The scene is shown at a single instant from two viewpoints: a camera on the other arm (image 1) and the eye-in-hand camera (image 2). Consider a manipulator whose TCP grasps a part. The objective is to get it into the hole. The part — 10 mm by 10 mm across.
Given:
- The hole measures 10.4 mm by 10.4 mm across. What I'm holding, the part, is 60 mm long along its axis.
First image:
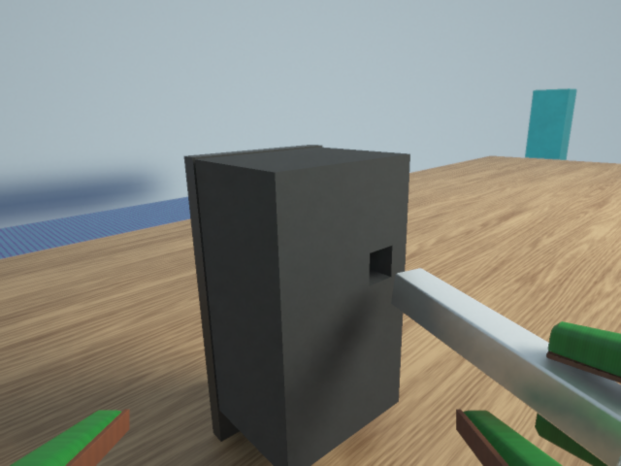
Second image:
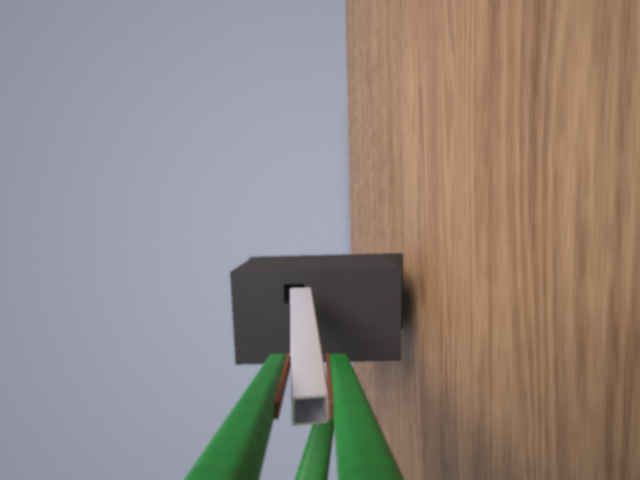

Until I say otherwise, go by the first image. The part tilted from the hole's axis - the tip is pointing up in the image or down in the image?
Up

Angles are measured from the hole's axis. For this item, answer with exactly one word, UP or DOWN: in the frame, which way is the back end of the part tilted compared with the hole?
DOWN

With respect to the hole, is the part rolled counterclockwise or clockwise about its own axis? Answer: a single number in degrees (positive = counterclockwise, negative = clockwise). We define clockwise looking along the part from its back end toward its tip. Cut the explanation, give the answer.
-1.4

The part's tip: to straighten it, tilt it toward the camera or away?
Toward, by 8.1°.

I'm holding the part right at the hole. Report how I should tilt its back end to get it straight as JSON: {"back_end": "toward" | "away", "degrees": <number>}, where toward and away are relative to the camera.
{"back_end": "away", "degrees": 8.1}

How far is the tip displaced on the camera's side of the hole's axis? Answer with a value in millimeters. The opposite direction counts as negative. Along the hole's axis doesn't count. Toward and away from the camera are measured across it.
-2.7

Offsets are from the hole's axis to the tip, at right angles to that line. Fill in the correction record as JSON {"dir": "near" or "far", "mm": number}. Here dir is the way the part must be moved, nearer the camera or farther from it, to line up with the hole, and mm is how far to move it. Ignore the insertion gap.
{"dir": "near", "mm": 2.7}

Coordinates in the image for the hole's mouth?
[380, 265]

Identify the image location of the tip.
[406, 286]

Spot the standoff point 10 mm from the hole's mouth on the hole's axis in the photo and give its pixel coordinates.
[408, 274]

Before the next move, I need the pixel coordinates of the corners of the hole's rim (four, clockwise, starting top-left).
[369, 253], [392, 245], [391, 276], [368, 286]

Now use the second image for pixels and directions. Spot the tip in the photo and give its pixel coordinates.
[300, 297]

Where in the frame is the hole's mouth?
[293, 293]

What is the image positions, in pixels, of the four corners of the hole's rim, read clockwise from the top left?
[283, 284], [303, 283], [304, 303], [284, 303]

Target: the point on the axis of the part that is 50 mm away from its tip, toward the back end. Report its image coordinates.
[307, 381]

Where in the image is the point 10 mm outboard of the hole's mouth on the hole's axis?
[291, 300]

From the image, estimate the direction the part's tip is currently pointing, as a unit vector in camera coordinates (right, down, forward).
[-0.11, -0.30, 0.95]

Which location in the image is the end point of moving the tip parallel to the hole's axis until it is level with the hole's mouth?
[302, 291]

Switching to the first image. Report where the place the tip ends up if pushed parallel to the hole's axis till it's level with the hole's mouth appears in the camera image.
[382, 277]

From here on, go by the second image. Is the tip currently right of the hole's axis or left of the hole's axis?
Right

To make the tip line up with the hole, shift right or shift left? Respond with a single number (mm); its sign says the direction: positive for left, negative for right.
+3.8

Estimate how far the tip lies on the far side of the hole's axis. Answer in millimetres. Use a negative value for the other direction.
-2.1

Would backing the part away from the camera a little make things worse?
No

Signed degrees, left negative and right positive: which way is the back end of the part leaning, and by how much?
+9.1°

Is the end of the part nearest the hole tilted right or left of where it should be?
left
